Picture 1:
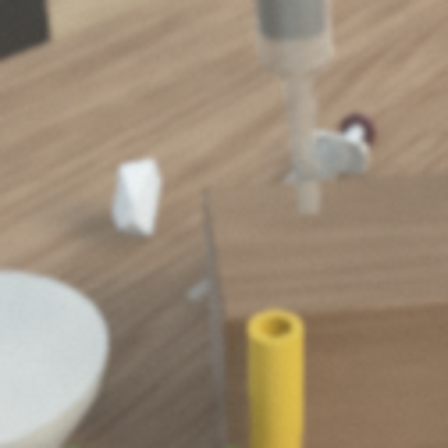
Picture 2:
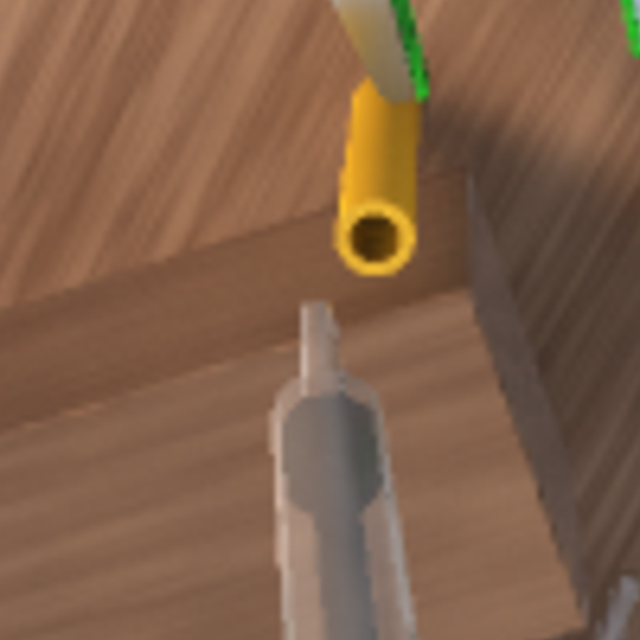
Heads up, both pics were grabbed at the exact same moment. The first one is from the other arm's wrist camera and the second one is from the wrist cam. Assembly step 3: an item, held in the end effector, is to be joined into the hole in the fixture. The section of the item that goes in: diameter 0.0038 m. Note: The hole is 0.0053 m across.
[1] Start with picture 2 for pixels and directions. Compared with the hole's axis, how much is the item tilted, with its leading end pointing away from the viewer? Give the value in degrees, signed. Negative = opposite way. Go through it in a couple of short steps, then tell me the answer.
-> If it were straight, the item would be seen about 22° from end-on
It's seen about 24° from end-on
Its tail end leans 24 - 22 = 2° away from the viewer, so its leading end points toward the viewer
Answer: -2
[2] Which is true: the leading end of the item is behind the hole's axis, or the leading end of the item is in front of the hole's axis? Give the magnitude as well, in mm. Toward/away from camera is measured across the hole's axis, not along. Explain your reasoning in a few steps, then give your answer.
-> Picture 2: leading end at (316, 315), hole at (375, 238)
Picture 1: leading end at (309, 208), hole at (274, 326)
Let g be the gap along the axis, d the offset away from picture 2's camera, and s the offset to the right in picture 2
s ≈ -4.9 mm
In picture 2 it looks 7.6 mm out along the axis: 0.34 g + 0.94 d + 0.03 s = 7.6
In picture 1 it looks 16.1 mm out along the axis: 0.81 g + 0.56 d + 0.18 s = 16.1
Solving: g = 20.4 mm, d = 0.9 mm
Answer: Behind, 0.9 mm
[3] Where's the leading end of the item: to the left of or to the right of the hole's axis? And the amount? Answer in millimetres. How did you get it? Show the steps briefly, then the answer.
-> Leading end at (316, 315), hole at (375, 238)
Gap along the axis ≈ 20.7 mm
Pushed straight in, it lands at (326, 239)
Its miss has a component of 48.5 px to the left
Scale that way ≈ 9.87 px/mm
Offset = 48.5 / 9.87 = 4.9 mm
Answer: Left, 4.9 mm
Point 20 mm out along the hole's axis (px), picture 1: (273, 210)
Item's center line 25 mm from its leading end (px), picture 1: (293, 33)
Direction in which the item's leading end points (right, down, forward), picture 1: [0.11, 0.87, 0.47]
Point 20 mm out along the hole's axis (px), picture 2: (369, 311)
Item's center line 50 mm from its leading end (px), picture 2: (345, 590)
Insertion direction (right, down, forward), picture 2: [-0.06, -0.32, 0.94]
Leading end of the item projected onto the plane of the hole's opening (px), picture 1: (308, 330)
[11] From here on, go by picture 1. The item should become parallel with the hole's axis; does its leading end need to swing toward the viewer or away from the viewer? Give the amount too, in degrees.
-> Away, 3°
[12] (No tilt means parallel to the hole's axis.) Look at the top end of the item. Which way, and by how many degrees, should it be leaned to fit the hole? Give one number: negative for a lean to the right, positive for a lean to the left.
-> -5°
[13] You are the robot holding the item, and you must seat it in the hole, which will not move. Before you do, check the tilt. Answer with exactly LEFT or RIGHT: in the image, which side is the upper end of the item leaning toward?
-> LEFT
